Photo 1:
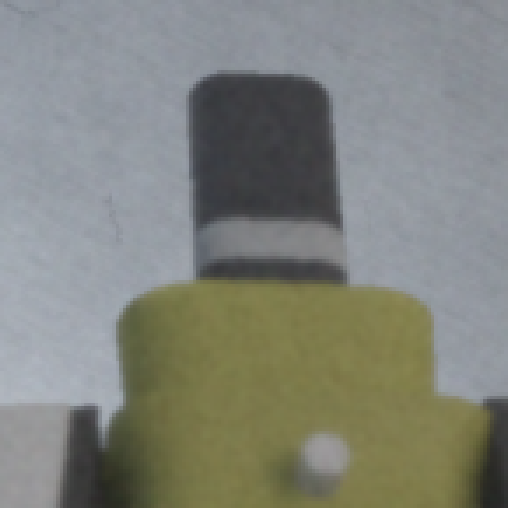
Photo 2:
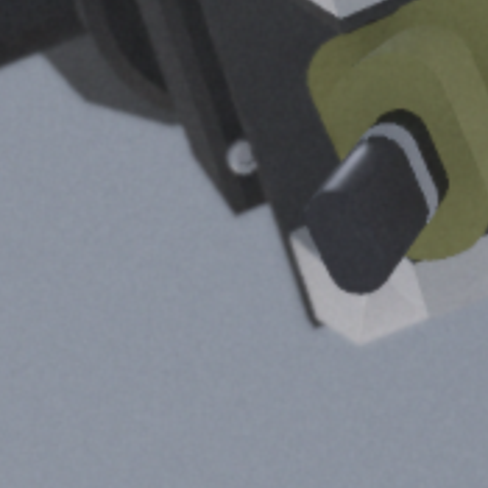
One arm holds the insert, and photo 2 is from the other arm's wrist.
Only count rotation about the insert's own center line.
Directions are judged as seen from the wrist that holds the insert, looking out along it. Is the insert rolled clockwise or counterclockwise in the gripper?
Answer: clockwise

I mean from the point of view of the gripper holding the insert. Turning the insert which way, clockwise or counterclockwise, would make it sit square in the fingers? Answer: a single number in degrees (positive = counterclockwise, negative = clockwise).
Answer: +8.0

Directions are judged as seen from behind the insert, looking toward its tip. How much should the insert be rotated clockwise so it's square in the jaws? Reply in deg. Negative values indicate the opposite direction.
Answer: -8.0

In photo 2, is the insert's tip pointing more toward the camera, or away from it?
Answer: toward
